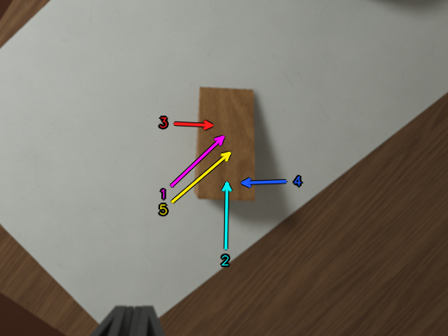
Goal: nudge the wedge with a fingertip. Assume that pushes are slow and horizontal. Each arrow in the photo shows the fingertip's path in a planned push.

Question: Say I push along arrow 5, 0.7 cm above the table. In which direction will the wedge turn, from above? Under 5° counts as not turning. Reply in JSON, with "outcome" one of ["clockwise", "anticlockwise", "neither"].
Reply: {"outcome": "anticlockwise"}
